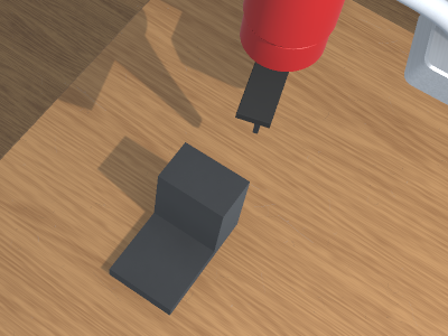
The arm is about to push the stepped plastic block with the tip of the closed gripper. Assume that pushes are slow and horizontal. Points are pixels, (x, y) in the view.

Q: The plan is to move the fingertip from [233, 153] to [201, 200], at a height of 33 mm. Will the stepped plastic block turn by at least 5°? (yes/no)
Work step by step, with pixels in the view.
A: In the view, it goes mostly down.
The center of mass is at [191, 214].
The push's line passes through the center of mass.
Pushing down, through the center of mass, slides it with almost no turn.
Answer: no
